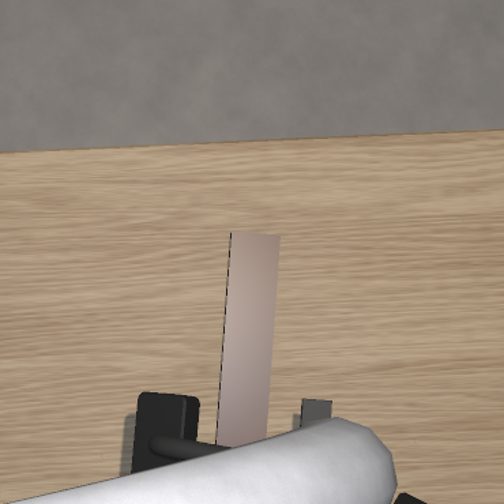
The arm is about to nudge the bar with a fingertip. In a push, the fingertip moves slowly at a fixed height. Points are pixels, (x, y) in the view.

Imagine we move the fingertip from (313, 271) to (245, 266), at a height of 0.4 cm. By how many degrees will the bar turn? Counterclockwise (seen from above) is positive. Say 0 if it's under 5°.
14
